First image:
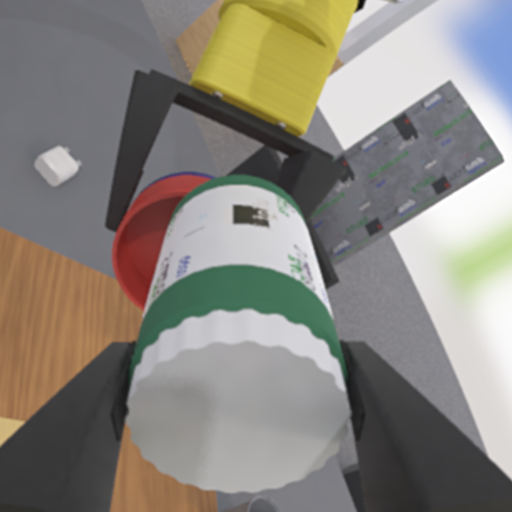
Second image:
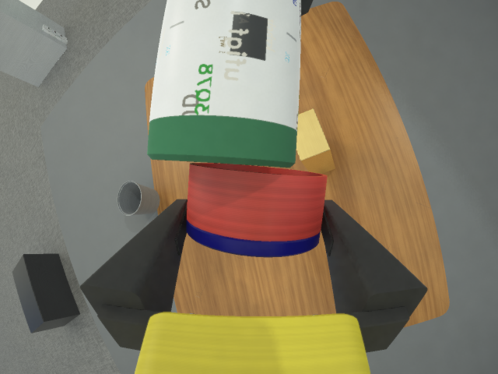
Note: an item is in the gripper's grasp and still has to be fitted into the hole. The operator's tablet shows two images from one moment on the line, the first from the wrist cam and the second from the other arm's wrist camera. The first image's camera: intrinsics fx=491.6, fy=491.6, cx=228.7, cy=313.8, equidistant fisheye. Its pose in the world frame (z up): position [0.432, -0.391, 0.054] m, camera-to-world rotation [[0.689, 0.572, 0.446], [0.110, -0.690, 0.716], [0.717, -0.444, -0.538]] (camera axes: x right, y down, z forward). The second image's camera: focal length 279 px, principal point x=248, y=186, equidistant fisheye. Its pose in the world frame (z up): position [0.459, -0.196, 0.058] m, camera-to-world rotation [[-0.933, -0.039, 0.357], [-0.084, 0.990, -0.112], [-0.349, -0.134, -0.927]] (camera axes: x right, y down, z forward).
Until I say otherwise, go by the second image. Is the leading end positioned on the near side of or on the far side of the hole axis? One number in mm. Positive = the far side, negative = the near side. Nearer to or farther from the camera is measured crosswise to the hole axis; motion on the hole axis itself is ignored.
-20.8
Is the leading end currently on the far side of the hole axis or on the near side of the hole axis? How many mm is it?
Near side, 20.8 mm
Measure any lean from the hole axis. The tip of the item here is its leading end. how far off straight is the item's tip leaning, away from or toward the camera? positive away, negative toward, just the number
-2°
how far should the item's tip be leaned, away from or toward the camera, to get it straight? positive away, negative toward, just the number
+2°
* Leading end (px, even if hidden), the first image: x=237, y=239
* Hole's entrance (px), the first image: x=183, y=262
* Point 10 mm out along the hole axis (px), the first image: x=181, y=272
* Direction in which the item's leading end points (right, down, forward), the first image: [0.01, -0.57, 0.82]
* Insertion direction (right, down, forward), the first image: [0.01, -0.53, 0.85]
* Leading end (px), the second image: x=220, y=163
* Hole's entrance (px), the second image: x=258, y=168
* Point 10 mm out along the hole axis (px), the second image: x=260, y=148
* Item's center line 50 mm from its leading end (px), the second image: x=229, y=48
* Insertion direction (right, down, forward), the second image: [-0.08, 0.99, 0.11]
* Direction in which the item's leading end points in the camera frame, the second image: [-0.07, 0.99, 0.08]
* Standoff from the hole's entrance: 1.8 mm
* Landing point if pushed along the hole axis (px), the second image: x=220, y=167
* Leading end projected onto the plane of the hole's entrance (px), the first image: x=237, y=237
